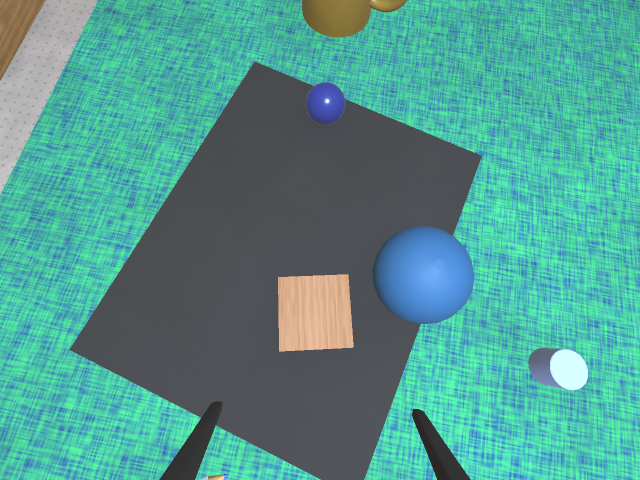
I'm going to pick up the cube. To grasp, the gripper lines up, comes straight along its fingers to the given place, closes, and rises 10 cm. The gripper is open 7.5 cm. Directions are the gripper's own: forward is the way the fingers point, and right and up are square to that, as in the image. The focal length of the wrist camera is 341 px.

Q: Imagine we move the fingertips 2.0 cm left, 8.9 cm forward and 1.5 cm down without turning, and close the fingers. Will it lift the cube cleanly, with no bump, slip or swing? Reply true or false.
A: false

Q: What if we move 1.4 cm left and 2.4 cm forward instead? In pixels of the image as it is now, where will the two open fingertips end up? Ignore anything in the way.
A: (205, 371) and (368, 378)

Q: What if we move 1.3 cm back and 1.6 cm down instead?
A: (212, 468) and (418, 475)

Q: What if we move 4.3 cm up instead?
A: (223, 300) and (423, 309)

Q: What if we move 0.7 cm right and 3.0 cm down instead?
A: (238, 473) and (421, 479)

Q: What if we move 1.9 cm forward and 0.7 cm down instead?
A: (232, 394) and (398, 400)

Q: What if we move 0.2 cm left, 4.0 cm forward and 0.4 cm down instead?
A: (239, 361) and (385, 367)
